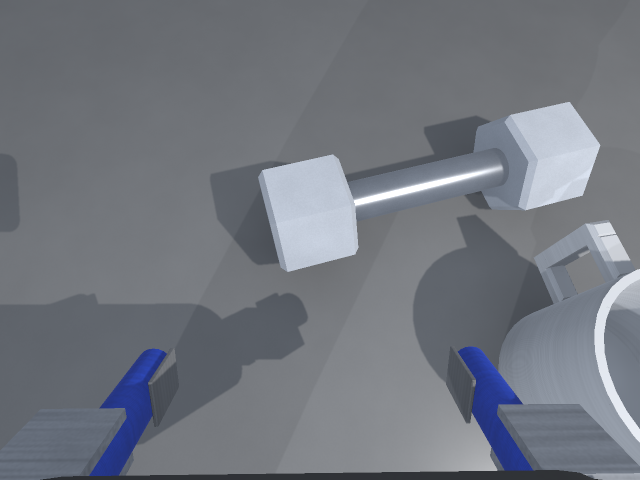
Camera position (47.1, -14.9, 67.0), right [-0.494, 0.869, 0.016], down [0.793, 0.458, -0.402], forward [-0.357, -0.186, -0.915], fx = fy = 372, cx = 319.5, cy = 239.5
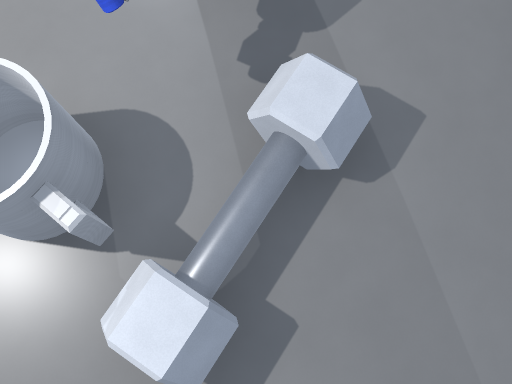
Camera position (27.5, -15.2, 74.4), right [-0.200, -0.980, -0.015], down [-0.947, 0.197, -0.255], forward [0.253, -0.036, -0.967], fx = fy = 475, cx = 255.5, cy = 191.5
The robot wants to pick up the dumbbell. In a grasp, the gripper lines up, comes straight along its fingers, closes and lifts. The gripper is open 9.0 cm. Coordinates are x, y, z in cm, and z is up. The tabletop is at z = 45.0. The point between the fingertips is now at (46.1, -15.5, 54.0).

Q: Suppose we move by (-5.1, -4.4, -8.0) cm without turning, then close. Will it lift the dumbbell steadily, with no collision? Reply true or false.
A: false

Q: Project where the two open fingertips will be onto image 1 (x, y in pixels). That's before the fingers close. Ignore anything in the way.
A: (217, 262) and (367, 262)

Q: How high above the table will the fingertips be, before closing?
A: 1.1 cm
